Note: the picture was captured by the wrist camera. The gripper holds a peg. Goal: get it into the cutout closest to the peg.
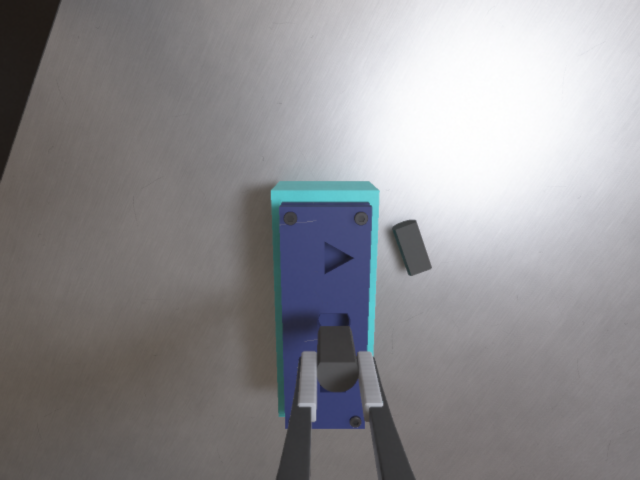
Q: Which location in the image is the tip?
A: [334, 335]
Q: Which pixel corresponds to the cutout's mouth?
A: [333, 322]
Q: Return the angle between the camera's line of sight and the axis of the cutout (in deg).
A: 27 deg
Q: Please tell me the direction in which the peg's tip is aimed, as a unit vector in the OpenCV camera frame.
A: [0.01, -0.20, 0.98]
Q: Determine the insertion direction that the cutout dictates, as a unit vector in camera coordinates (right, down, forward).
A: [0.00, -0.26, 0.97]
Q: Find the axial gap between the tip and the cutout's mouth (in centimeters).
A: 2.51 cm
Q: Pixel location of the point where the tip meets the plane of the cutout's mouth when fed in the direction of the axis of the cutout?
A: [333, 311]
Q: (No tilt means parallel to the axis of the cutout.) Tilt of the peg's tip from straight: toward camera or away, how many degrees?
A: Away, 4°
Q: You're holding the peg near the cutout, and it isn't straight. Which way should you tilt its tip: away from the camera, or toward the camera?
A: toward
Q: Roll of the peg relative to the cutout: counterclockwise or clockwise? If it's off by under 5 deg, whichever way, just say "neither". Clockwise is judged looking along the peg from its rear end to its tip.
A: neither
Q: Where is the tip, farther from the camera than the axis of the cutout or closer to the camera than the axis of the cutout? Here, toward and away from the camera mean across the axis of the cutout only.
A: Closer
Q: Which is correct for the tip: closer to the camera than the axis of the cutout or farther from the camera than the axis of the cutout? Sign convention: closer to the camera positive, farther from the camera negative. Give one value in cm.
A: 0.63
